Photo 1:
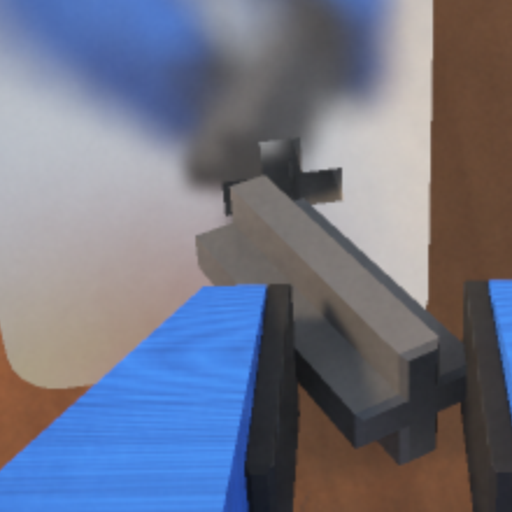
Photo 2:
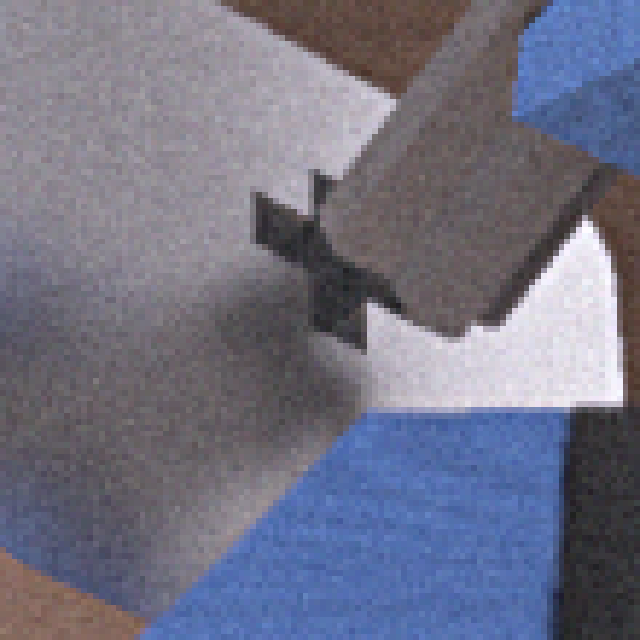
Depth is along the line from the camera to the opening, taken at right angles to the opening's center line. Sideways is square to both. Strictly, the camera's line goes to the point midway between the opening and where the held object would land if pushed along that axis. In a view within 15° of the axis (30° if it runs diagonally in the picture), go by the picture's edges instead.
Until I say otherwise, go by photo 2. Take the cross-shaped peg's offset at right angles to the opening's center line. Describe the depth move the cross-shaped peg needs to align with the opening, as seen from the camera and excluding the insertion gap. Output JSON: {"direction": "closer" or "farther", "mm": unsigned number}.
{"direction": "farther", "mm": 3.3}
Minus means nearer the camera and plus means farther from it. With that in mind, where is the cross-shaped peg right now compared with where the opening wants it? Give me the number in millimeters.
-3.3 mm
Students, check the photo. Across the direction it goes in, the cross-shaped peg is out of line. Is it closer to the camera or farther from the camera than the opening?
Closer
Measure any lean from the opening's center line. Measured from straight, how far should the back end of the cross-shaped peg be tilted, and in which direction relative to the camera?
16°, toward the camera
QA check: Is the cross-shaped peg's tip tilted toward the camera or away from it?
The tip is tilted 16° toward the camera.
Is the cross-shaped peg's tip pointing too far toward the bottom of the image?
Yes
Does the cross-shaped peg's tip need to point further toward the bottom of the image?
No
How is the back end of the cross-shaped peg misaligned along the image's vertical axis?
Tilted up
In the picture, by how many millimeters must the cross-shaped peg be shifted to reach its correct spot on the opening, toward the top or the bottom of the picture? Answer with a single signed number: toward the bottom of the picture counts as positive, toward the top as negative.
-3.5 mm
